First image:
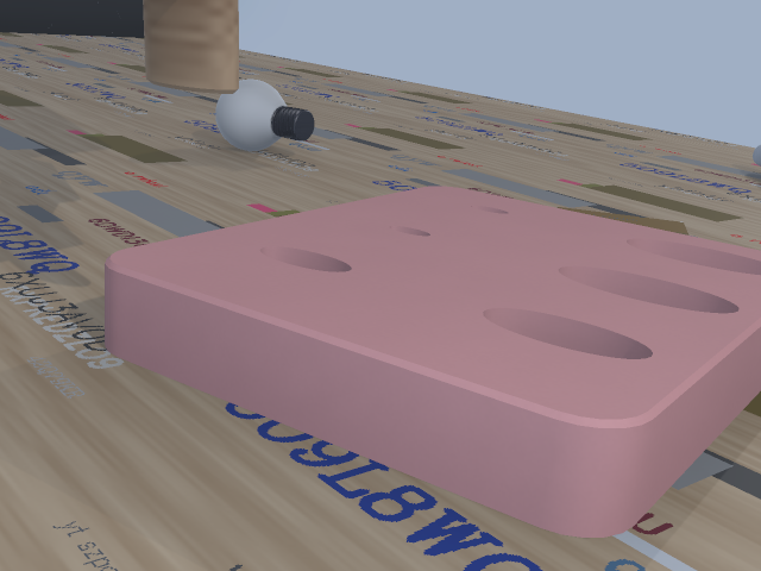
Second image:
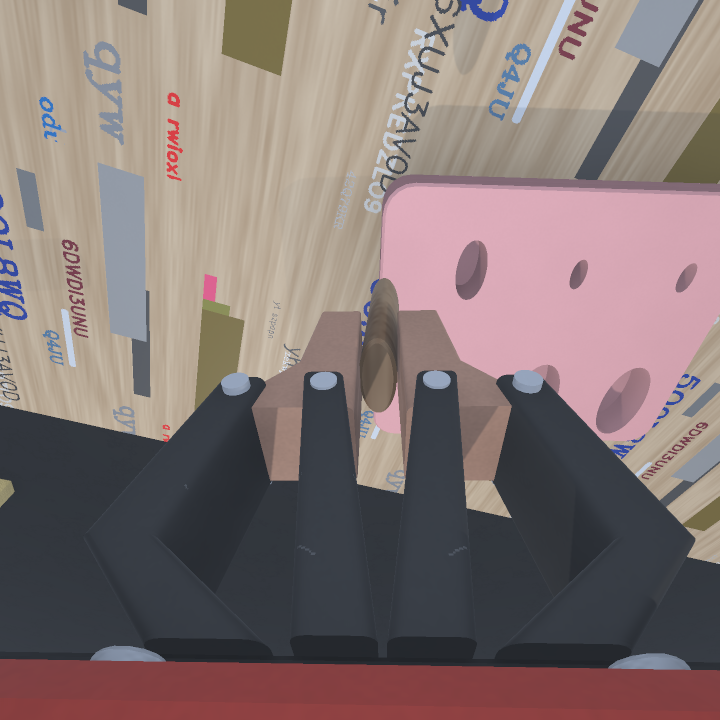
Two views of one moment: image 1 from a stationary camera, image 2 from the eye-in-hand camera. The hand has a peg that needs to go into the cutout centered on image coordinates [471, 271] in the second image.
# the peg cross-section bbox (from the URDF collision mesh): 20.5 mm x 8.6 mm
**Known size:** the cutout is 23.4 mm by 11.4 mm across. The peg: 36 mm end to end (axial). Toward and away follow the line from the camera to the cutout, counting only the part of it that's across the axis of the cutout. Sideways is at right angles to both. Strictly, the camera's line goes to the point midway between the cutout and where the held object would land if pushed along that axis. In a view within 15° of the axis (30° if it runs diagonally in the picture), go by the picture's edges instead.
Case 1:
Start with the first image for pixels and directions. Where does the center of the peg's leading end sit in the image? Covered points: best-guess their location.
(191, 87)

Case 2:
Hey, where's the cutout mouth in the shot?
(305, 258)

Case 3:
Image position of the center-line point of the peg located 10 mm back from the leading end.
(190, 28)

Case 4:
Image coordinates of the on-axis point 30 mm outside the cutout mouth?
(313, 118)

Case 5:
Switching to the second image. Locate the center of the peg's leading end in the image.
(384, 309)

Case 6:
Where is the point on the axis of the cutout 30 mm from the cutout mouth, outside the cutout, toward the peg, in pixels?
(490, 306)

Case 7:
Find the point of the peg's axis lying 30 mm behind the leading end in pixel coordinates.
(379, 365)

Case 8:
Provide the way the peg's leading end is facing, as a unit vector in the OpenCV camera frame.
[0.08, -0.56, 0.83]

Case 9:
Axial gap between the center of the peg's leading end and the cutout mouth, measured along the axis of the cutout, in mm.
37.1 mm

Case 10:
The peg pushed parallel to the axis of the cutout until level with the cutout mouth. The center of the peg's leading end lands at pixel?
(383, 266)

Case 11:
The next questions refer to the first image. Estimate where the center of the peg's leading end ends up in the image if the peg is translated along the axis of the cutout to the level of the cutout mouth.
(186, 288)

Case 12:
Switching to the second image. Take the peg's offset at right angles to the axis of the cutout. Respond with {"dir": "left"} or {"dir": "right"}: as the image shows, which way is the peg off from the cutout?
{"dir": "left"}

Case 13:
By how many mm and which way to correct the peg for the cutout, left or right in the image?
30.6 mm right

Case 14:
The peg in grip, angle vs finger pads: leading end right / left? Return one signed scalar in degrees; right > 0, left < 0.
3

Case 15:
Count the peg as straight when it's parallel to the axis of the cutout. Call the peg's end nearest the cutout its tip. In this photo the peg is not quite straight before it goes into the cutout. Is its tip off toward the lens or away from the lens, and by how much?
Away from the lens, 2°

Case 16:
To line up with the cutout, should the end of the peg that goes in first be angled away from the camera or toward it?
toward

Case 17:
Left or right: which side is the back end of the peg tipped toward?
Left

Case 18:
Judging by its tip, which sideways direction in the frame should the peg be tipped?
Left

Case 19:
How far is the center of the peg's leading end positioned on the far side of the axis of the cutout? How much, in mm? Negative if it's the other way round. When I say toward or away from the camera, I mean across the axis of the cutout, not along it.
-13.5
